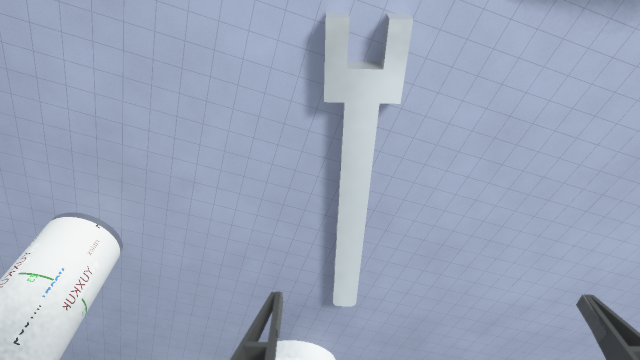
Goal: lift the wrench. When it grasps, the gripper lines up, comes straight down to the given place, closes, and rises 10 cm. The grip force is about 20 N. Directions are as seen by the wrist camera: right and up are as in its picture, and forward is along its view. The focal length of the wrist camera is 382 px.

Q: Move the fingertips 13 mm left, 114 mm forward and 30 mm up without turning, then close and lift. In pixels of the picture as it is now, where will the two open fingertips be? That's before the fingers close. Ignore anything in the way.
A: [280, 198] and [440, 199]

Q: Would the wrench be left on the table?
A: No

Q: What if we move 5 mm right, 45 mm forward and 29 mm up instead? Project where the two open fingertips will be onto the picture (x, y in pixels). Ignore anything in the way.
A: [302, 206] and [524, 207]

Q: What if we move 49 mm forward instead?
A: [292, 266] and [510, 267]
